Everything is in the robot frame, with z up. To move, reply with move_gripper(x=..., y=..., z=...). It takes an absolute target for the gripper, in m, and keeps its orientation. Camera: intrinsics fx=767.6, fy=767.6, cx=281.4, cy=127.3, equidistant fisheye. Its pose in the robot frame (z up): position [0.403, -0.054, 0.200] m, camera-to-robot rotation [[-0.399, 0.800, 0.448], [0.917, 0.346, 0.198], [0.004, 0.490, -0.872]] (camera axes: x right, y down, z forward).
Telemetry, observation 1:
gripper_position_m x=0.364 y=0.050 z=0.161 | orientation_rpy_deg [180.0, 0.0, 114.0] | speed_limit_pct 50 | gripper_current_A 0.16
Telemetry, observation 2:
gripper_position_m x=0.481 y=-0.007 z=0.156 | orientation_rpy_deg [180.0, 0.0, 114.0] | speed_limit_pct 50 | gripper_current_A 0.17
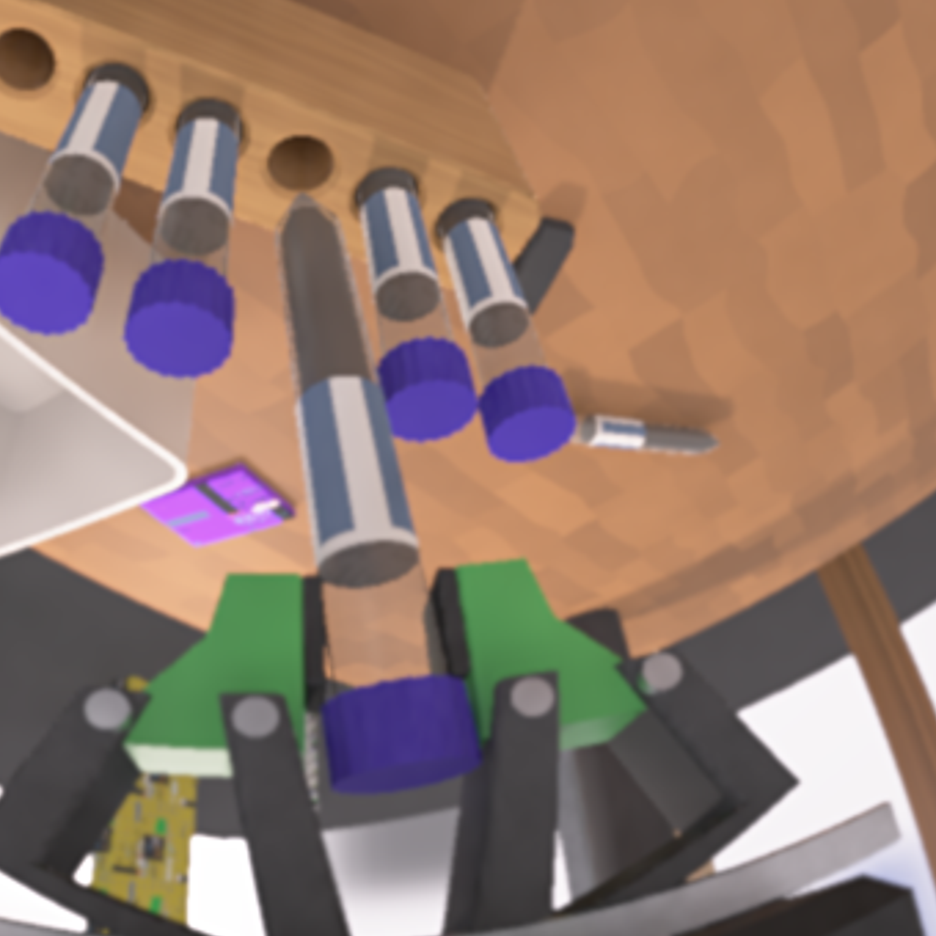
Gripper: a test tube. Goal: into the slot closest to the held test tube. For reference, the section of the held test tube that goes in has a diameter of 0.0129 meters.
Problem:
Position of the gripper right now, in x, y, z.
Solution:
x=0.481 y=-0.007 z=0.156

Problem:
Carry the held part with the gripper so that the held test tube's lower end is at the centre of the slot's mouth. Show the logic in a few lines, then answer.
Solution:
Now at x=0.481 y=-0.007 z=0.156
Move by x=0.000 y=0.000 z=-0.012
x: 0.481 + 0.000 = 0.481
y: -0.007 + 0.000 = -0.007
z: 0.156 - 0.012 = 0.144
Answer: move_gripper(x=0.481, y=-0.007, z=0.144)

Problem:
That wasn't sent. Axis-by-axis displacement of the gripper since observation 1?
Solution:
x=0.117 y=-0.057 z=-0.005
